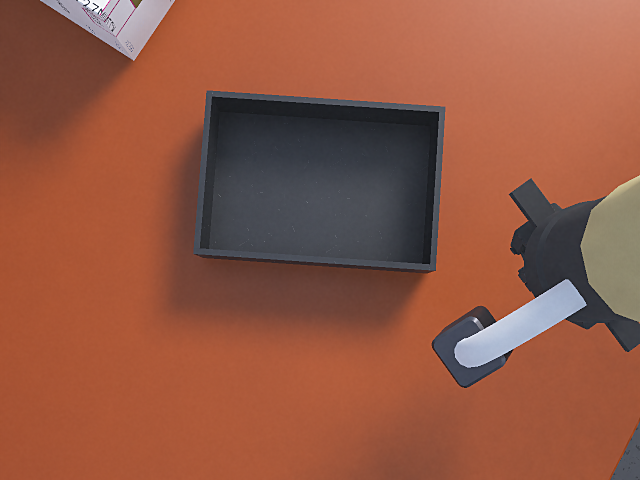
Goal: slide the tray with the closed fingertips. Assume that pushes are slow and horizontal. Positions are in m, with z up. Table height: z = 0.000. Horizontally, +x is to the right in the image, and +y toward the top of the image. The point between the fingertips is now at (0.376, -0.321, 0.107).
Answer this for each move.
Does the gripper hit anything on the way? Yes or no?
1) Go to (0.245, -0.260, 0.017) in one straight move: No
